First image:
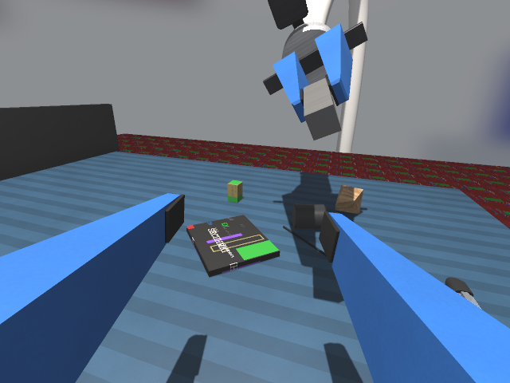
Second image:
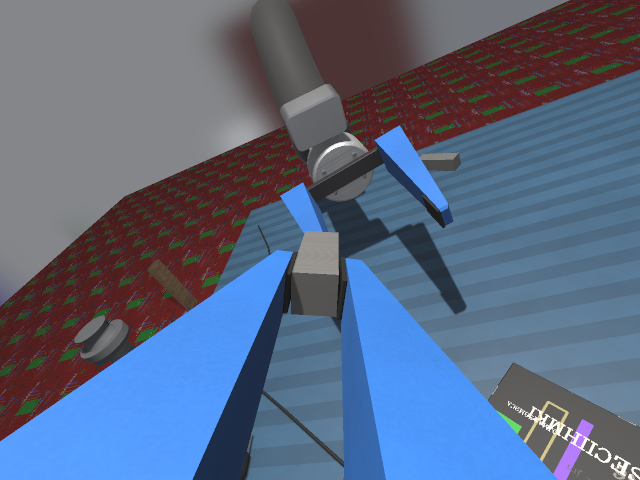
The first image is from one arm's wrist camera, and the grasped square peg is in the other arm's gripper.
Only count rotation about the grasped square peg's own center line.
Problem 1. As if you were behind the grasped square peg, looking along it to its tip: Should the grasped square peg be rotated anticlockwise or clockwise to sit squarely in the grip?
clockwise
